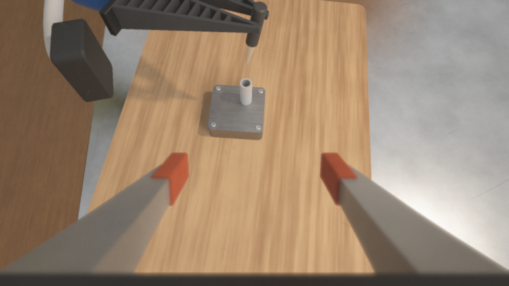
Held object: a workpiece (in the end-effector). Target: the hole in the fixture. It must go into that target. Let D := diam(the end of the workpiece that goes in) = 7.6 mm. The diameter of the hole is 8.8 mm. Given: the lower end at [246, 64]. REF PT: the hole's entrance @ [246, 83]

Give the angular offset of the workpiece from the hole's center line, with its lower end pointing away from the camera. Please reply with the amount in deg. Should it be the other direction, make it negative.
0
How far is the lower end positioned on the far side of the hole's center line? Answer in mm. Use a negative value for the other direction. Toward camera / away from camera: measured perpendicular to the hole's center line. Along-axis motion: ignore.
1
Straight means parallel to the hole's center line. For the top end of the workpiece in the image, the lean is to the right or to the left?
right
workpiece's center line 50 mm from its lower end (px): [255, 24]
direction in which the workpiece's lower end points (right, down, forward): [-0.17, 0.43, 0.89]
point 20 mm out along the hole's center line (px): [246, 70]
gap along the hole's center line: 28 mm
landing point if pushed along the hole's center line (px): [246, 82]
